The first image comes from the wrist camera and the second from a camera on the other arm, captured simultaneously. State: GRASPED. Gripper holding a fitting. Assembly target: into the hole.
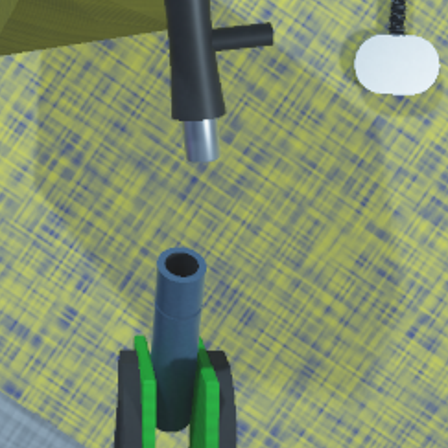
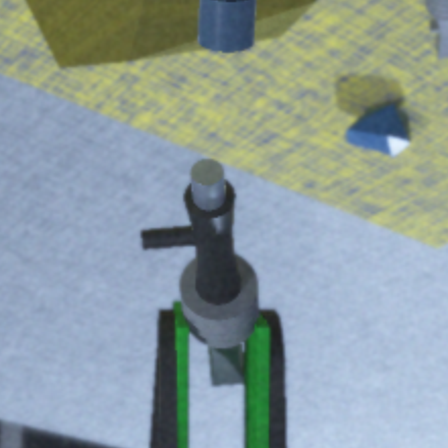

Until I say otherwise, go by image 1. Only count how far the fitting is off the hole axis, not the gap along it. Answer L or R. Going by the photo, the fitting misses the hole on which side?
R

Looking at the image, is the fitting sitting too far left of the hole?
No

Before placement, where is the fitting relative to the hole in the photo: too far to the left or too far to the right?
It's too far to the right.

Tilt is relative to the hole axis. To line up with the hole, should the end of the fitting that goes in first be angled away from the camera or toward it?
away

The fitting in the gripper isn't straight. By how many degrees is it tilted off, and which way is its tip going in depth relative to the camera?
22°, tip toward the camera

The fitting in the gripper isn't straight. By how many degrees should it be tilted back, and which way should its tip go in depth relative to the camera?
22°, tip away from the camera

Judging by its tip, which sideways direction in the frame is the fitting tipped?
Right

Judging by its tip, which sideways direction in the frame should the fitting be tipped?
Left

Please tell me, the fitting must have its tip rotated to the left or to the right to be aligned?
To the left.
